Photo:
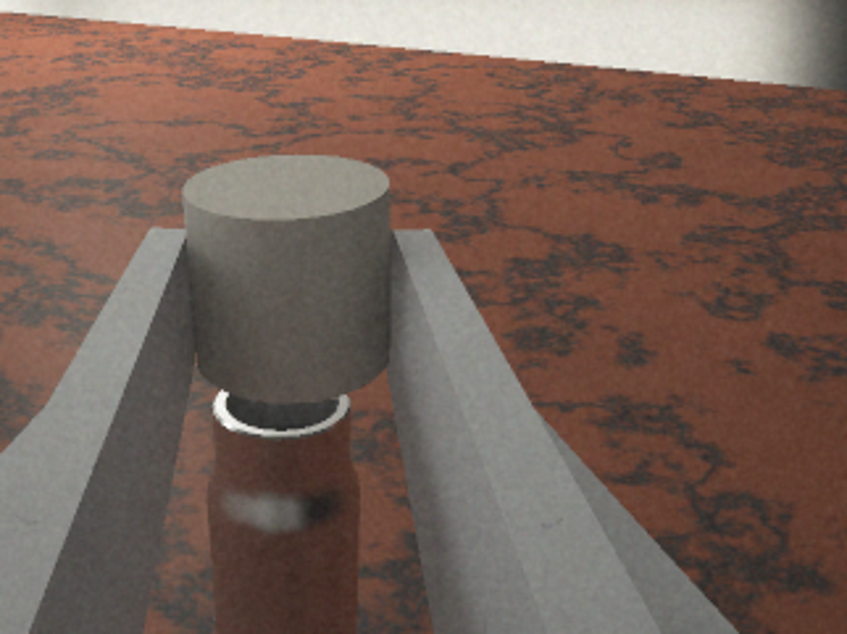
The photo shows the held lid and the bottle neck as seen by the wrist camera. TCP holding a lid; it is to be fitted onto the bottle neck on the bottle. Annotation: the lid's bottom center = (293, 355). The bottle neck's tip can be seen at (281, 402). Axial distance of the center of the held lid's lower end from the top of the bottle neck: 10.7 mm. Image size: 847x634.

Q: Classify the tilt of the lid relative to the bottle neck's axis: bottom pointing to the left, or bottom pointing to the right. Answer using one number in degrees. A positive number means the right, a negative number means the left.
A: 2
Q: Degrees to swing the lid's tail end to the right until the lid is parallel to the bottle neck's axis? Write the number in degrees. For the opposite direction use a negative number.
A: 2
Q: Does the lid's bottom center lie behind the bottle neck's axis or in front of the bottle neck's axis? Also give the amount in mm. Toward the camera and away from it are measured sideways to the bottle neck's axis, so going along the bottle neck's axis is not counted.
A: In front, 6.3 mm
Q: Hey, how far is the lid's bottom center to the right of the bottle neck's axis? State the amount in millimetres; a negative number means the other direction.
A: 1.7
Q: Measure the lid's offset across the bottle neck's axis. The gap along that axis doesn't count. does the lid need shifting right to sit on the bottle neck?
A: no
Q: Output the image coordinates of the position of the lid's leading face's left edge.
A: (196, 358)
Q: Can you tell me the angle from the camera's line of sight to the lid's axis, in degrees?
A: 62°
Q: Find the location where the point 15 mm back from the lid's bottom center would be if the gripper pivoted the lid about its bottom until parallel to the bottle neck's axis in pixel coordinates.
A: (292, 251)
